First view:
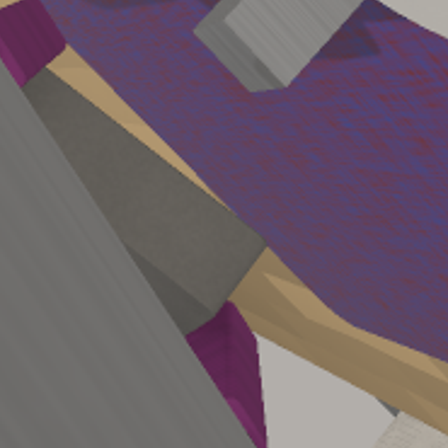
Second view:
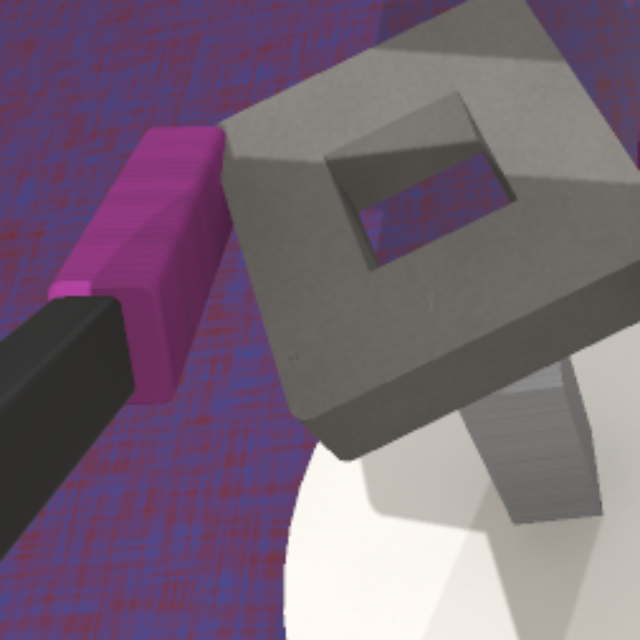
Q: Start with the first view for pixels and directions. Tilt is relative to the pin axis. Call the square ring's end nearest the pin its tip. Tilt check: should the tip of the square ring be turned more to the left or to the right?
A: right
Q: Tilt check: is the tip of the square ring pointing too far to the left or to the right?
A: left
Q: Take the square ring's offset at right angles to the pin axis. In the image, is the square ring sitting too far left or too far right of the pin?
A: Right
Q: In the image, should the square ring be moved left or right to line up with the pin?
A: Left
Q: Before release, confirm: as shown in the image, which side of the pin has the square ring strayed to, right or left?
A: Right
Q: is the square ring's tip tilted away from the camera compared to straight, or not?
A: yes
